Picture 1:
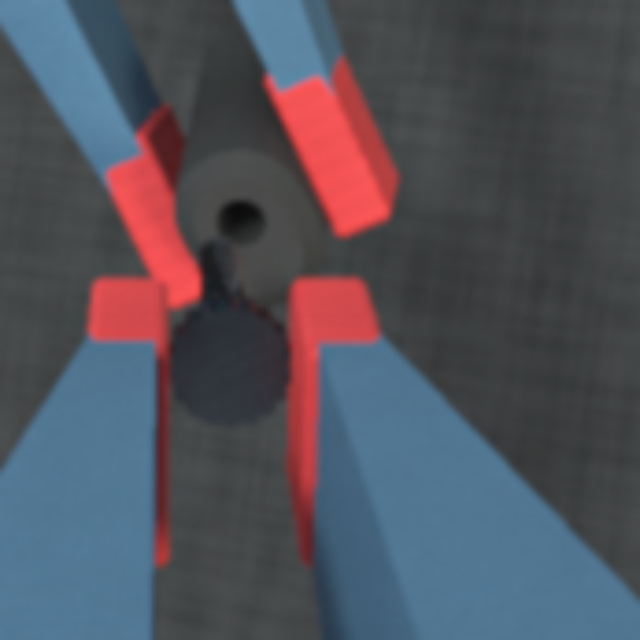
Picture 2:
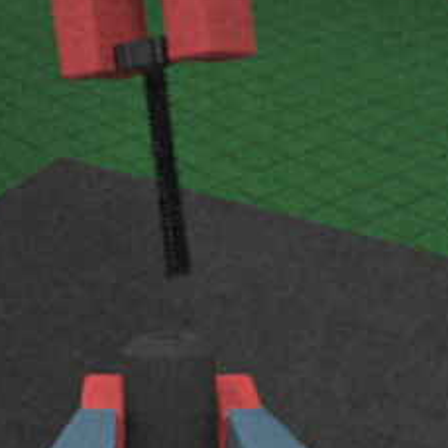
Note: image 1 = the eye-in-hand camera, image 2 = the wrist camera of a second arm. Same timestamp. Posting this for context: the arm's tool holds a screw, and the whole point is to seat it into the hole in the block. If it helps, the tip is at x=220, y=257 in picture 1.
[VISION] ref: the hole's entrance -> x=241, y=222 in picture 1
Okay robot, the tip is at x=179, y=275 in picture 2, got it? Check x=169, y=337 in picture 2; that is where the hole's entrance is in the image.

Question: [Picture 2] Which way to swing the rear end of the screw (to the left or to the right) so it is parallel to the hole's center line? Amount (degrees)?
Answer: Right, 7 degrees

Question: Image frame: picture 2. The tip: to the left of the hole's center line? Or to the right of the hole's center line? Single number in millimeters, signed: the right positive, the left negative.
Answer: 1

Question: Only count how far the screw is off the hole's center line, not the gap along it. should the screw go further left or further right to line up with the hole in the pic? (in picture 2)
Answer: further left

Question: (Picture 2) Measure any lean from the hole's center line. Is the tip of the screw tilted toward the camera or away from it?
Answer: away

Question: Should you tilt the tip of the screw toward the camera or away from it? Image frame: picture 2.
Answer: toward
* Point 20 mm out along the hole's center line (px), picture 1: x=229, y=313
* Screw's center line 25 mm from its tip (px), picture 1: x=228, y=348
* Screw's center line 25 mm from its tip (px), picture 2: x=155, y=79
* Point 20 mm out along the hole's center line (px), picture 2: x=169, y=184
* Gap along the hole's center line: 8 mm
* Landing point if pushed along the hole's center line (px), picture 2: x=179, y=337
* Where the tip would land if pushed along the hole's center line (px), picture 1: x=225, y=222
